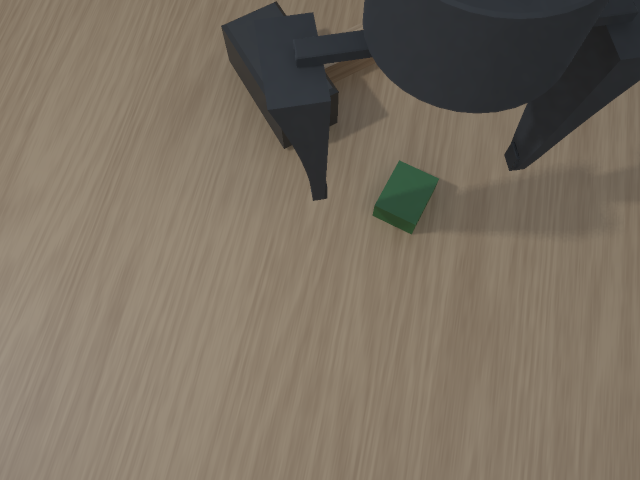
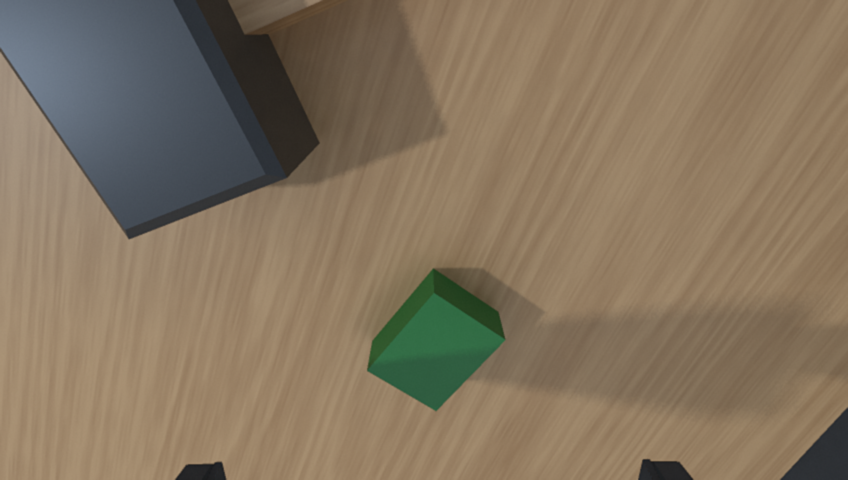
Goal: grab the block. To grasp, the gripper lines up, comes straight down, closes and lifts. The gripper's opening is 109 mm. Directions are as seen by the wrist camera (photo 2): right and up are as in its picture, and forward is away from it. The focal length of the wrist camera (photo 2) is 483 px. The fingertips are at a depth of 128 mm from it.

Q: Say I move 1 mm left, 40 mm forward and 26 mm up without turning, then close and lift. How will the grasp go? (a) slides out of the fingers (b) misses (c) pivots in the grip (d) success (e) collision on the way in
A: d
